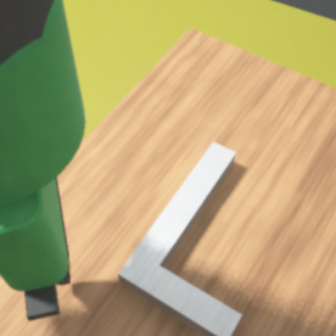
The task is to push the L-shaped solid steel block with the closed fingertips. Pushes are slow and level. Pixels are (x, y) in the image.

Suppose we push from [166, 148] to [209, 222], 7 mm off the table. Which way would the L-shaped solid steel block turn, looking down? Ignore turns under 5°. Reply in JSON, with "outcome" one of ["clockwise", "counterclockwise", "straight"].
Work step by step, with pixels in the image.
In the image, it goes mostly down.
The center of mass is at [183, 241].
The push's line passes right of the center of mass.
Pushing down, right of the center of mass, turns it clockwise.
Answer: {"outcome": "clockwise"}
